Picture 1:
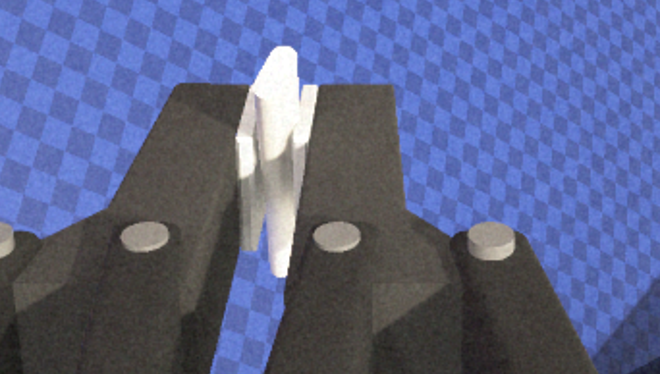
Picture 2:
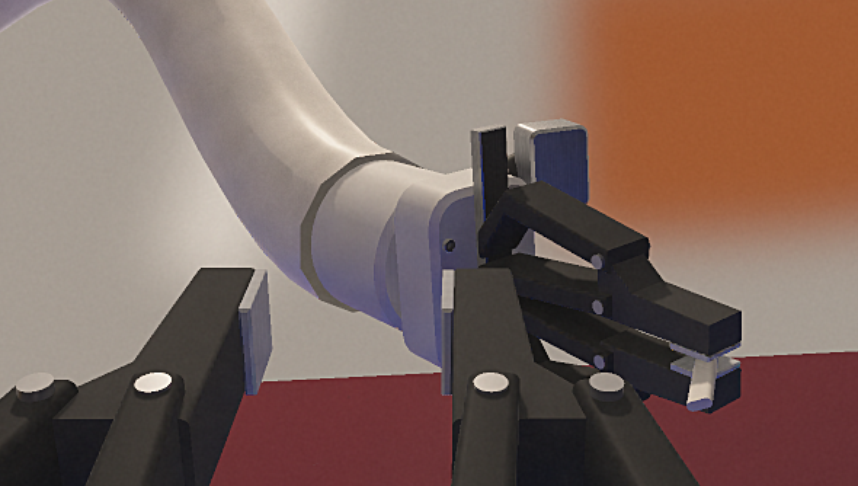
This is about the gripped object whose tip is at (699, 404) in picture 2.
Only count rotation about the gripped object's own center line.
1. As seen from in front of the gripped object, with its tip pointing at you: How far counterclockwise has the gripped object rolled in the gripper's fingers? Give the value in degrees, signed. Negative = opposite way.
22
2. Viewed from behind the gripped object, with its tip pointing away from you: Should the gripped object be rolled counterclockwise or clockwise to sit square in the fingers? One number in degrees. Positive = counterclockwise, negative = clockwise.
22
